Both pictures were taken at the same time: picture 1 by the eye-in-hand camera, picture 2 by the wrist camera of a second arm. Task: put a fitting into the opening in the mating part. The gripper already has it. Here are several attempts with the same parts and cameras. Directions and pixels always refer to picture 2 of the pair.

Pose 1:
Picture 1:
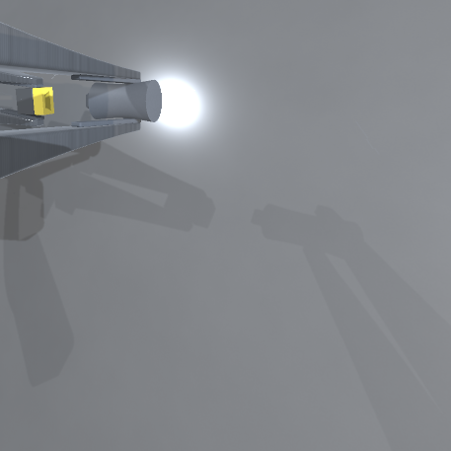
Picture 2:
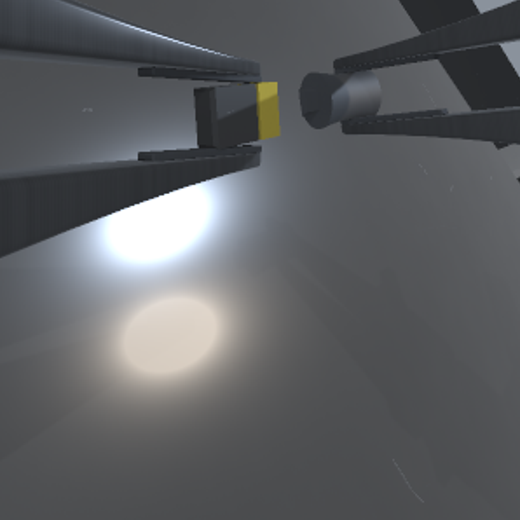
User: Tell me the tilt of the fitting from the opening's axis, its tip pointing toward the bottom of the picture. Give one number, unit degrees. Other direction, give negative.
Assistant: 0
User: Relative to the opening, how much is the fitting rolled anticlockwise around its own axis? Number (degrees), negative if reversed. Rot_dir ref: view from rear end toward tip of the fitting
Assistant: -5
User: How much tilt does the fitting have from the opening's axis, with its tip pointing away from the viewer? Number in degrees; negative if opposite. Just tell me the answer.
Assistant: 0
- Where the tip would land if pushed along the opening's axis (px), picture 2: [253, 110]
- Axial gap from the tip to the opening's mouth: 23.5 mm

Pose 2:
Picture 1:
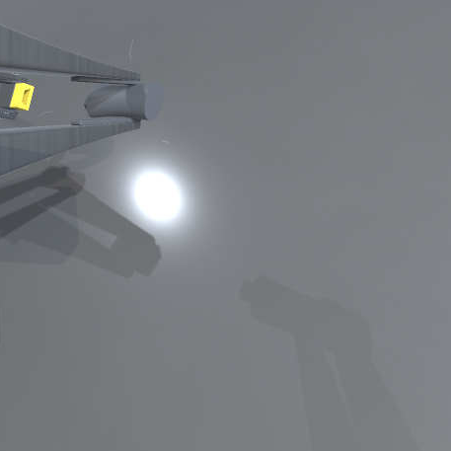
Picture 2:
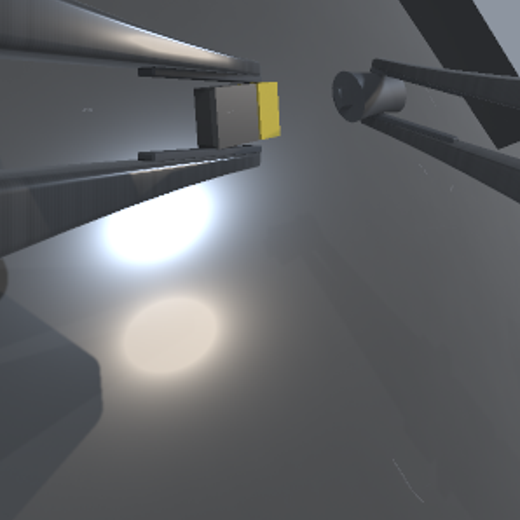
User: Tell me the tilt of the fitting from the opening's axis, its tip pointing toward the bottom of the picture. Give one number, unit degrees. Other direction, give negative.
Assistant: 0
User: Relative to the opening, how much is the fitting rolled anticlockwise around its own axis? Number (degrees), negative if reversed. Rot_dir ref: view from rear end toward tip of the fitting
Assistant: -15
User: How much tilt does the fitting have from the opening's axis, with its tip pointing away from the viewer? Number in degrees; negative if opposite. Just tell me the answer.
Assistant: 0
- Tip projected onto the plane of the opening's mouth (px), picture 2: [253, 111]
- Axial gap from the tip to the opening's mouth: 43.3 mm
